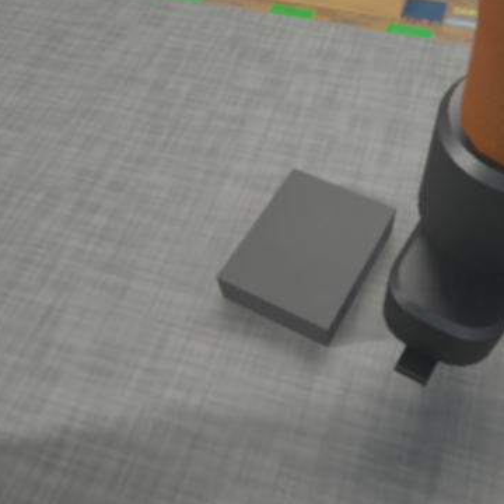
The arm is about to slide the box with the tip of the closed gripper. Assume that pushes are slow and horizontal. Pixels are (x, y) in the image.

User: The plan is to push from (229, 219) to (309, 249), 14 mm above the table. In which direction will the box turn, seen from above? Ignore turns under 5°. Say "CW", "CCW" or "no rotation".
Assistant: no rotation
